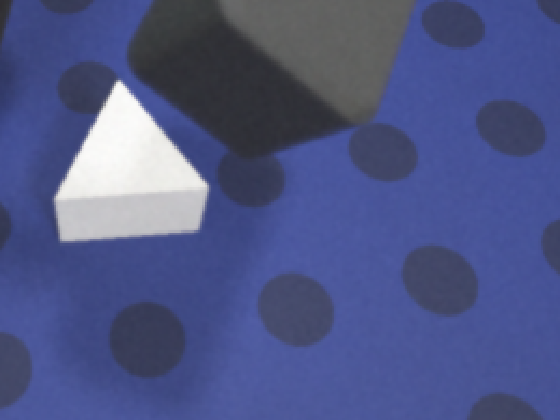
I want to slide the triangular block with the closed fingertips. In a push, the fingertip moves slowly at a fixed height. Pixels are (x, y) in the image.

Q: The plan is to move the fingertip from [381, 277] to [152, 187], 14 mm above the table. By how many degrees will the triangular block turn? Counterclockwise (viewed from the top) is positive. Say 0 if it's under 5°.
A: 0
